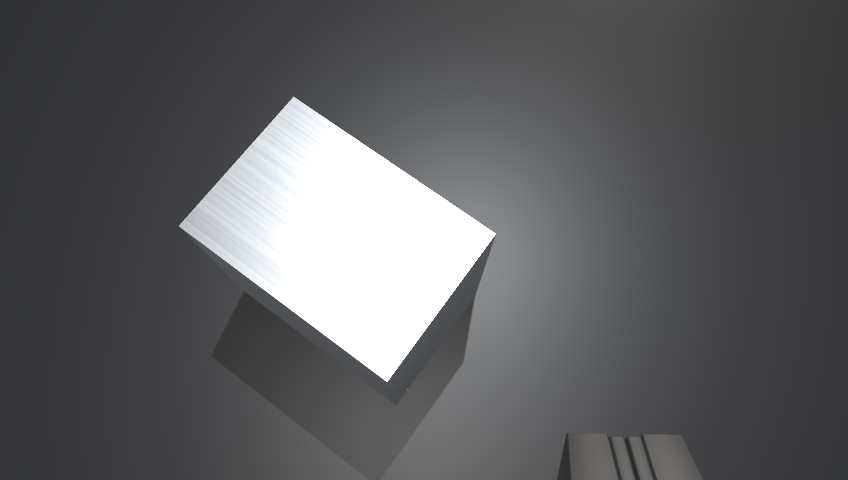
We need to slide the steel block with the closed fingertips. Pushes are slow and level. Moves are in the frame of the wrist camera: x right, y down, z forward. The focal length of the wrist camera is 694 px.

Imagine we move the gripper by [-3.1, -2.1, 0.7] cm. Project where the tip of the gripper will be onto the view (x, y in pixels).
[420, 322]

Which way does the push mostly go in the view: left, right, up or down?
left

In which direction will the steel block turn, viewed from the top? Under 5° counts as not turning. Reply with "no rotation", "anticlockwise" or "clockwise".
no rotation
